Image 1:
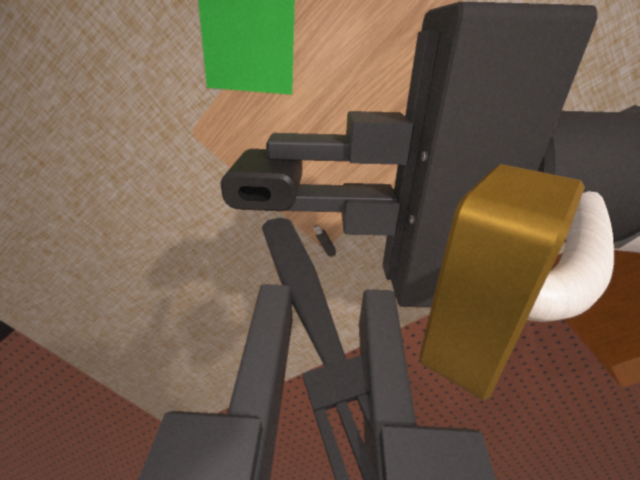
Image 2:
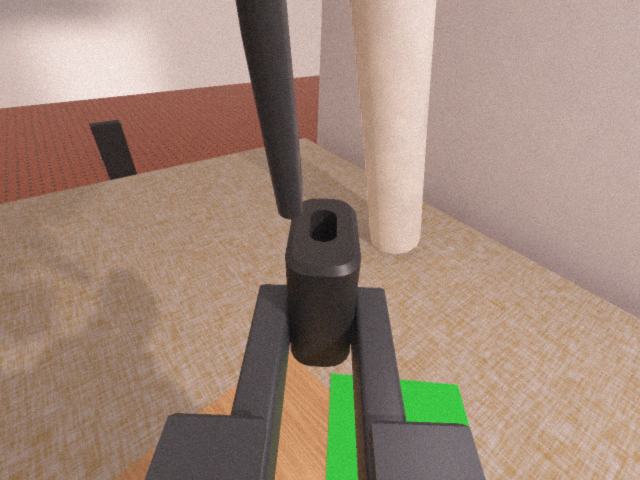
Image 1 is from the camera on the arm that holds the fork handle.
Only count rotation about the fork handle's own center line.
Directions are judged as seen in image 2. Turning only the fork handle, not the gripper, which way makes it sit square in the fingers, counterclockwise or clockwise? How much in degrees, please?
Clockwise, 2.9 degrees

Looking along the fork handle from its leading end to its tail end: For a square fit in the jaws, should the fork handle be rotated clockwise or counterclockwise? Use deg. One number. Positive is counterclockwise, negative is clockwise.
+2.9

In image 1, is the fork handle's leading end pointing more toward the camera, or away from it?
Away

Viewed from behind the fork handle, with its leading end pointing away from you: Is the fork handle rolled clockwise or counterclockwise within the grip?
Counterclockwise

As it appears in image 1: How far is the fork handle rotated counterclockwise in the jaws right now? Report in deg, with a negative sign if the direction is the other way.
+2.9
